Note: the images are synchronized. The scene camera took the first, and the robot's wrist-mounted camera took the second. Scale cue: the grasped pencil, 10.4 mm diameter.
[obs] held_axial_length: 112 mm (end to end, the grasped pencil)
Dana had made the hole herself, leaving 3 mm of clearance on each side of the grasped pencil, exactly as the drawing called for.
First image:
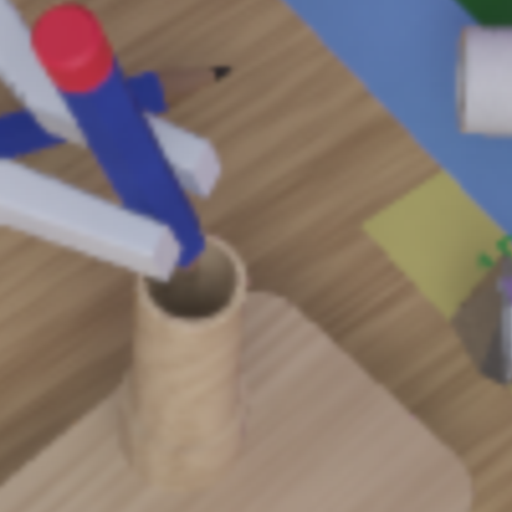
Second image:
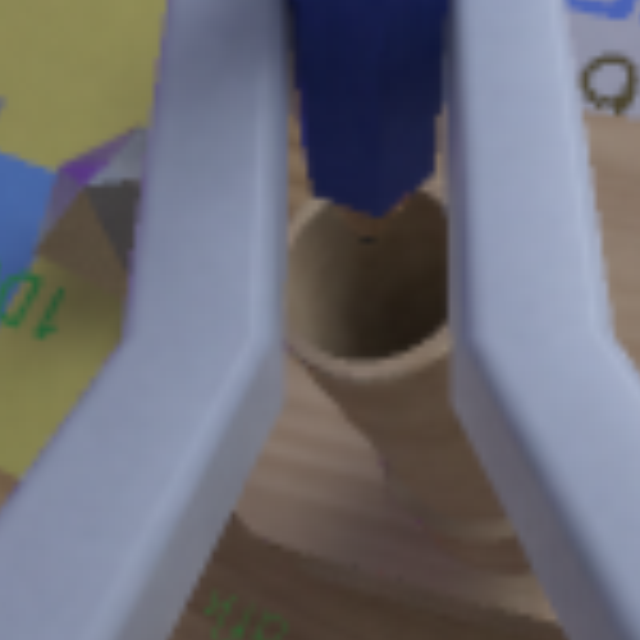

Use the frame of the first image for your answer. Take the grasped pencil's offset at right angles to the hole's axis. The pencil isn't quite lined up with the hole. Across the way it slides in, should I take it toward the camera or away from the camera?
away
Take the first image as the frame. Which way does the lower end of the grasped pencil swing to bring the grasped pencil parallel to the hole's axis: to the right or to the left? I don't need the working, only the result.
Left
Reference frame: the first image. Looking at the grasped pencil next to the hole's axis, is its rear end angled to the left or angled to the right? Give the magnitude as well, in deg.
11° left
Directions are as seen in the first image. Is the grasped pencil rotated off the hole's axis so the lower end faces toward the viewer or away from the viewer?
Away
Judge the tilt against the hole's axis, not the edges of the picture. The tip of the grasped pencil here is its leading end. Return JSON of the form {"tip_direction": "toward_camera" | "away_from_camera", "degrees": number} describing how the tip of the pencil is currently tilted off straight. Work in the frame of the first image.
{"tip_direction": "away_from_camera", "degrees": 13}
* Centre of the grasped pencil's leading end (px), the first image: [193, 269]
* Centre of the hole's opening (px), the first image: [191, 278]
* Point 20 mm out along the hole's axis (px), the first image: [194, 219]
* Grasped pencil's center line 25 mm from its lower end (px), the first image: [168, 224]
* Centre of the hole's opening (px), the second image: [374, 270]
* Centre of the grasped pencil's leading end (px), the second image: [367, 238]
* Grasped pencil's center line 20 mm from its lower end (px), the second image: [366, 134]
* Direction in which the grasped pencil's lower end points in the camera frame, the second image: [0.03, 0.54, 0.84]
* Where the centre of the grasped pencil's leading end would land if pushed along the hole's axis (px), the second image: [383, 262]
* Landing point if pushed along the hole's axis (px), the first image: [192, 283]
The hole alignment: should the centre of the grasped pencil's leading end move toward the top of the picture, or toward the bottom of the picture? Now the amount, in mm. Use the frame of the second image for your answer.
1 mm down
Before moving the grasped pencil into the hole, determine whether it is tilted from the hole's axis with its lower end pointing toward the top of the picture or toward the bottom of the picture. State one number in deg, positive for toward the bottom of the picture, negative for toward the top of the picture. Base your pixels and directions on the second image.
-5
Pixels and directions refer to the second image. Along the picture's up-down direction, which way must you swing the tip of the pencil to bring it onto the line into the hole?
Downward
